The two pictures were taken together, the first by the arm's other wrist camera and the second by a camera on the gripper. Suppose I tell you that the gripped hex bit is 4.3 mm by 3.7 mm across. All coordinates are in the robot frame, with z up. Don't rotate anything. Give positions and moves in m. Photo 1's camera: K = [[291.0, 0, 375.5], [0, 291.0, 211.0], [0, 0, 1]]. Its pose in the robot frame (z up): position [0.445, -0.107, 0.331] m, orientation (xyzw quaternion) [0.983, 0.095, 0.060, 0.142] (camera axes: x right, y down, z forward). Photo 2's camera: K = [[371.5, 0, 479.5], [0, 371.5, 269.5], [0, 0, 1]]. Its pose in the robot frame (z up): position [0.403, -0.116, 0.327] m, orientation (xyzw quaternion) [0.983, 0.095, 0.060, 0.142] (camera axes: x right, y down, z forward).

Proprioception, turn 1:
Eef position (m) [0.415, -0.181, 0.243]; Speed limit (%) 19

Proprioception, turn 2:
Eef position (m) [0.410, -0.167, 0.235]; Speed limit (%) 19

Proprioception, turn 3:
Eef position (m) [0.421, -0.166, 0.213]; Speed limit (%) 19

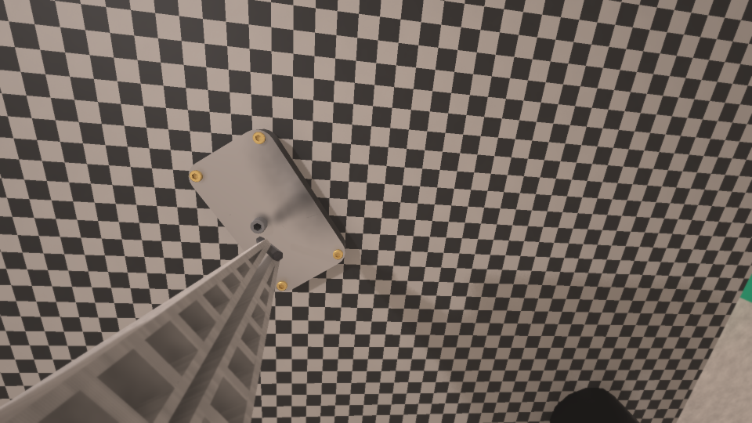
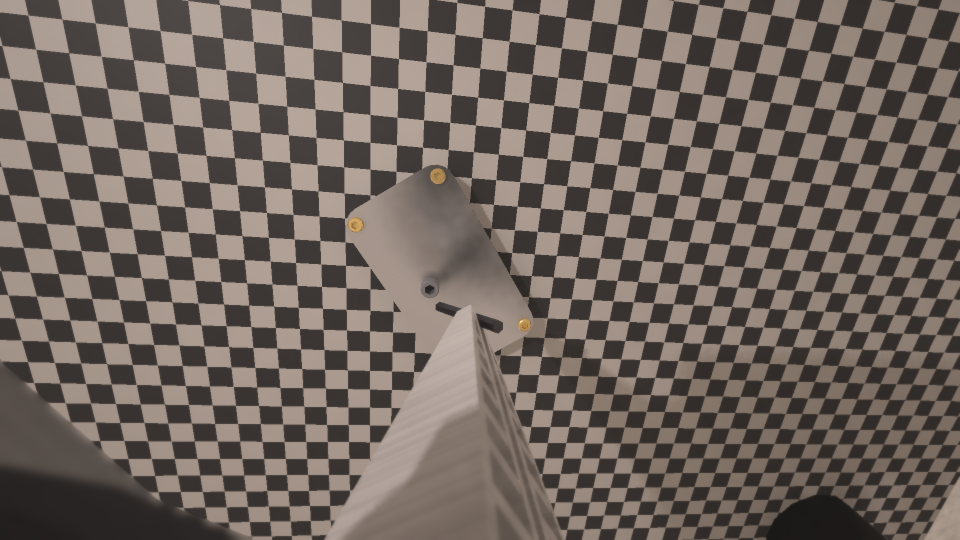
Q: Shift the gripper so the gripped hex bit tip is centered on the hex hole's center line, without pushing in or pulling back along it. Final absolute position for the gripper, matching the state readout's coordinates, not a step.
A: [0.416, -0.164, 0.213]

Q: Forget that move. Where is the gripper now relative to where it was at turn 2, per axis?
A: [0.011, 0.001, -0.022]

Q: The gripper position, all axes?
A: [0.421, -0.166, 0.213]

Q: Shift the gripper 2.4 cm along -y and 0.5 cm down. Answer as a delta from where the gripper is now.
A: [0.000, -0.024, -0.005]
